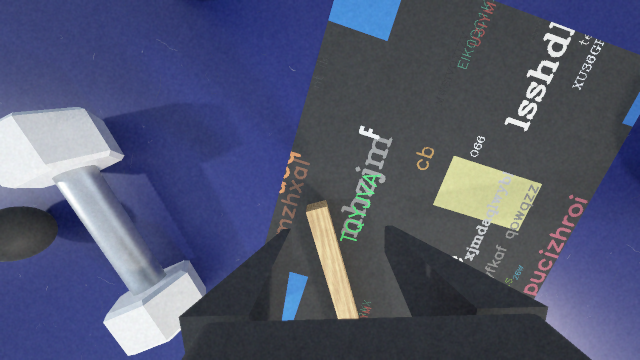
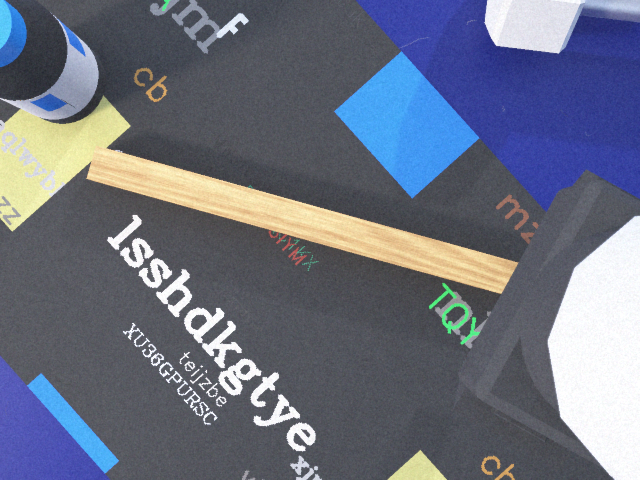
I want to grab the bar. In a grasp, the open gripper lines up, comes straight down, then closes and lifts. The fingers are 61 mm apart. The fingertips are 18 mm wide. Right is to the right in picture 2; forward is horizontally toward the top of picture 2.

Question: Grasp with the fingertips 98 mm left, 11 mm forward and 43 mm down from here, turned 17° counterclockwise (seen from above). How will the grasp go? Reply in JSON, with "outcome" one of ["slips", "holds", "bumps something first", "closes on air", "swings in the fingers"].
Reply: {"outcome": "bumps something first"}
